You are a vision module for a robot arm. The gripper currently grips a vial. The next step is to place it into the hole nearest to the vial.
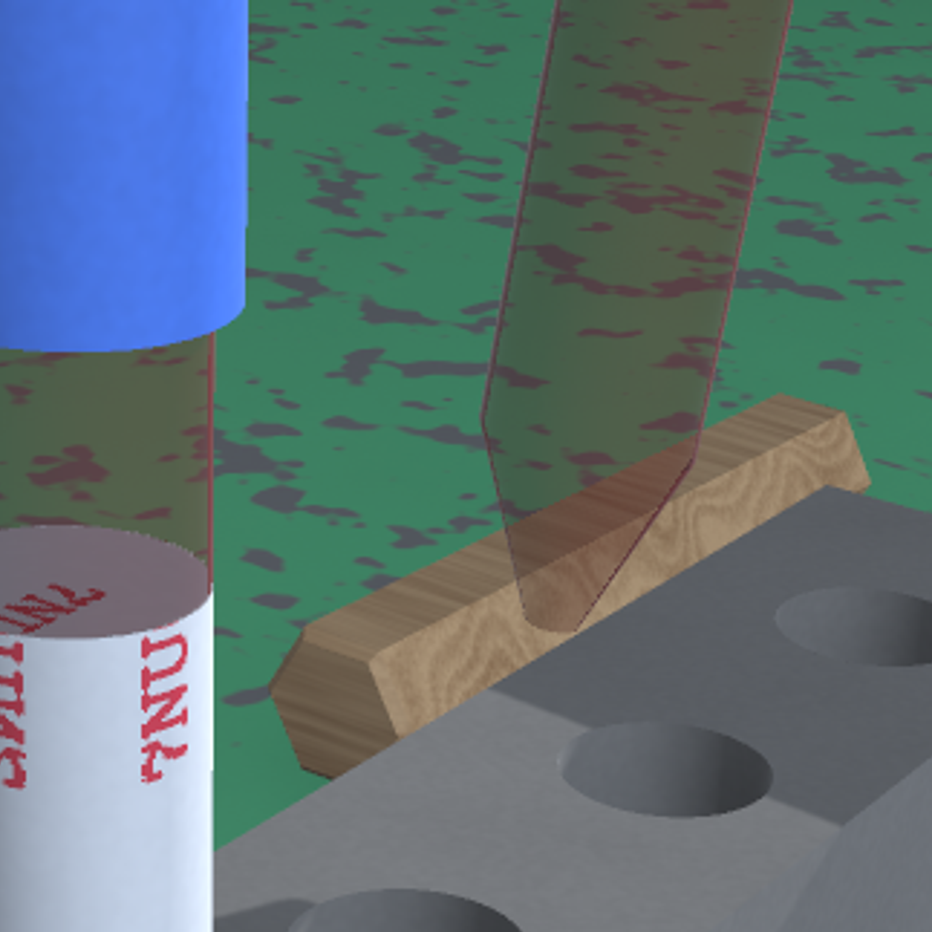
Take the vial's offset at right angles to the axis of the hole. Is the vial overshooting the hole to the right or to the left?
left
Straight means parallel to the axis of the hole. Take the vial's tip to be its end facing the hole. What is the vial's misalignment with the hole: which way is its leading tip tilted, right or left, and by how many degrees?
Left, 7 degrees
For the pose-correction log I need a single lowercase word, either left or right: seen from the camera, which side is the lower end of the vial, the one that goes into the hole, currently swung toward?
left
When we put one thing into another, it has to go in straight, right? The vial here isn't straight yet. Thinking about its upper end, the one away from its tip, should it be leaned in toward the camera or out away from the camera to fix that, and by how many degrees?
In toward the camera, 4 degrees.
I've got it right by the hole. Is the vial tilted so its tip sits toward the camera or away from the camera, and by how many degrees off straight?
Tip toward the camera, 4°
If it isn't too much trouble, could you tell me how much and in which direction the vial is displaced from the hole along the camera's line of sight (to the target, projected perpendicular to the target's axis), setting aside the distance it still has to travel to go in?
5.7 mm toward the camera
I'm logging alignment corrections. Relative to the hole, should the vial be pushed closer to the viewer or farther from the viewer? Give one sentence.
It should be pushed farther from the viewer.
